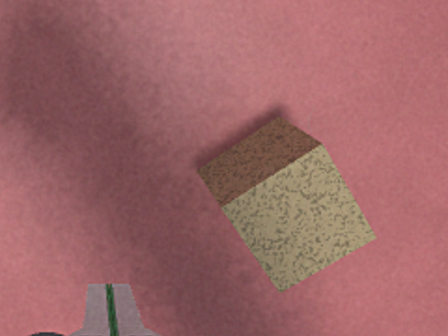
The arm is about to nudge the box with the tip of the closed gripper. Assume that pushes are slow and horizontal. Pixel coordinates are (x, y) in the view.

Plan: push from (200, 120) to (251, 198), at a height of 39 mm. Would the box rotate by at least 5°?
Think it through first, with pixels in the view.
In the view, it goes mostly down.
The center of mass is at (279, 201). Projected to the push's height, it's at (287, 210).
The push's line passes left of the center of mass.
Pushing down, left of the center of mass, turns it counterclockwise.
Answer: Yes
